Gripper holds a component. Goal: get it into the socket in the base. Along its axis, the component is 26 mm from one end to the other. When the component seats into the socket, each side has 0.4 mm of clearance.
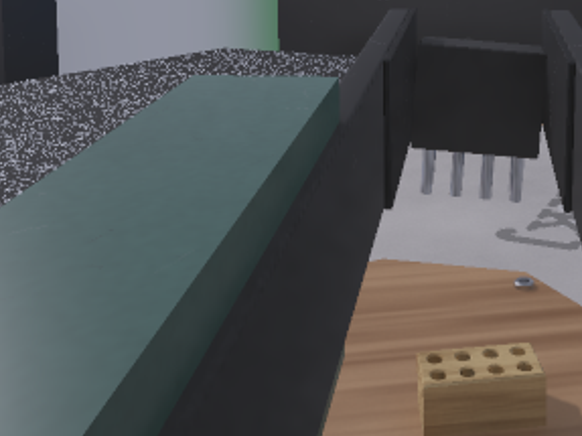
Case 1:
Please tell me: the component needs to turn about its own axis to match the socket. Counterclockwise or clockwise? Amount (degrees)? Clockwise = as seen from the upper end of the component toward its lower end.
Counterclockwise, 10°

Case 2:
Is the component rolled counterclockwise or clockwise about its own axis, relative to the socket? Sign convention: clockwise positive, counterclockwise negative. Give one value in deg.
10

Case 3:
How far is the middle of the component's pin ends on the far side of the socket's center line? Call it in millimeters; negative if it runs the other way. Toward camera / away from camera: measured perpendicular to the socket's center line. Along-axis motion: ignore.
-0.6

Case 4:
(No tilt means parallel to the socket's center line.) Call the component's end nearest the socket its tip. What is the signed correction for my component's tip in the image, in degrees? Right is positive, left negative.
5°
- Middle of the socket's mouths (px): [479, 362]
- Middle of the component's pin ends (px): [470, 191]
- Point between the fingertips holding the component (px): [479, 63]
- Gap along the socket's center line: 30.7 mm
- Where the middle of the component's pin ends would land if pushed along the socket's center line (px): [472, 364]
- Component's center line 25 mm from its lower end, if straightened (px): [469, 48]
